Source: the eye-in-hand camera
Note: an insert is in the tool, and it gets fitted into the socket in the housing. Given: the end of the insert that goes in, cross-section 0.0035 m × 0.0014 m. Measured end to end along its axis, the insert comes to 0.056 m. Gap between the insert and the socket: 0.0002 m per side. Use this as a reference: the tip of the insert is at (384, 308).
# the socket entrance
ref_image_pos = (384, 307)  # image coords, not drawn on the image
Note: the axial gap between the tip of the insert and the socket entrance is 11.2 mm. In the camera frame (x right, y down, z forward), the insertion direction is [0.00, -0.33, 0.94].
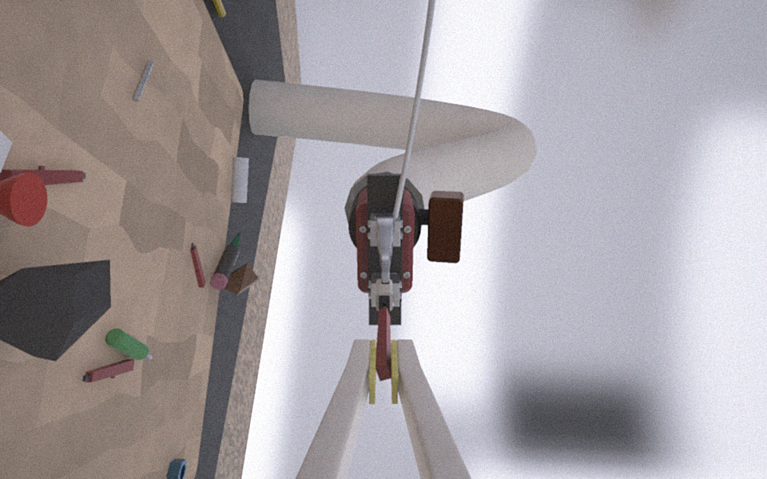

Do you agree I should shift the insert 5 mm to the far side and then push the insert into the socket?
No. Twist the insert 17.5° clockwise, as seen from its rear end. Then make that move, and slide it straight in.
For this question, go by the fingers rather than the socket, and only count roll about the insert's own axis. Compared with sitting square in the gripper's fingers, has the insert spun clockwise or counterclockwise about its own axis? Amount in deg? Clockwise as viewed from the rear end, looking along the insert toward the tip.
Unclear from this view: probably between 6.0° clockwise and 34.0° counterclockwise. A closer look or another angle would help.
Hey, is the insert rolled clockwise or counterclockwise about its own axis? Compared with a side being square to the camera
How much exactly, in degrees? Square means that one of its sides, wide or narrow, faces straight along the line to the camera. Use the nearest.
Can't tell exactly from this view: somewhere between 1.0° counterclockwise and 41.0° counterclockwise. I'd look again from closer, or from another side.
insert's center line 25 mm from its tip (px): (384, 333)
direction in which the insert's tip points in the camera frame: [0.01, -0.31, 0.95]
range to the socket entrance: 25.3 cm
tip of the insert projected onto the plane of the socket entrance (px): (384, 298)
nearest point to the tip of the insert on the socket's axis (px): (384, 317)
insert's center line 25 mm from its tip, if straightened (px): (384, 334)
